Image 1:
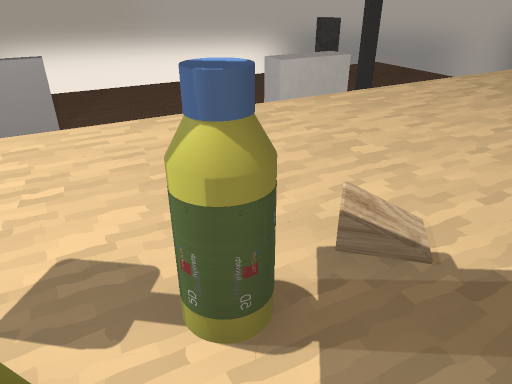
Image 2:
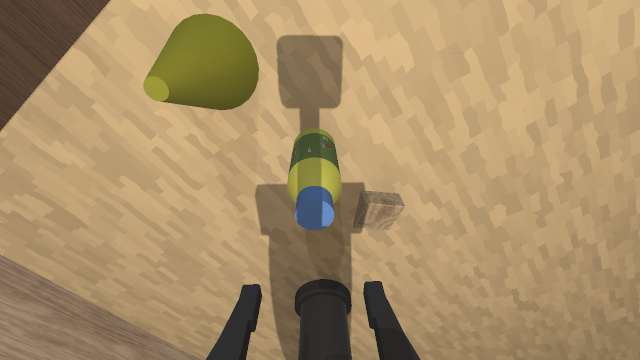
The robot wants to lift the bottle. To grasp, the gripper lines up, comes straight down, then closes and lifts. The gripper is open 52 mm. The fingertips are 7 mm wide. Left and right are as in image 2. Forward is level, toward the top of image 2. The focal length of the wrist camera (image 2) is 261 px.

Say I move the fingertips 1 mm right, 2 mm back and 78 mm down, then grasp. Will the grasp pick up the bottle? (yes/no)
yes

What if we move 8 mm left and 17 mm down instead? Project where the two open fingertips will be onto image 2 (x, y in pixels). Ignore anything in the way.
[252, 264] and [344, 262]

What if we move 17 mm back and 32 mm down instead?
[273, 264] and [353, 262]

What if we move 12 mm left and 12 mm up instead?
[230, 314] and [342, 311]

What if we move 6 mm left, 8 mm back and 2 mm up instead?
[250, 302] and [350, 300]

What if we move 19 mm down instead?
[267, 261] and [358, 258]

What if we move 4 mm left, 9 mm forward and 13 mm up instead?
[245, 301] and [360, 298]

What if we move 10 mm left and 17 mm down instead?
[248, 264] and [340, 262]

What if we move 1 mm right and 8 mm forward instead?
[261, 280] and [366, 277]
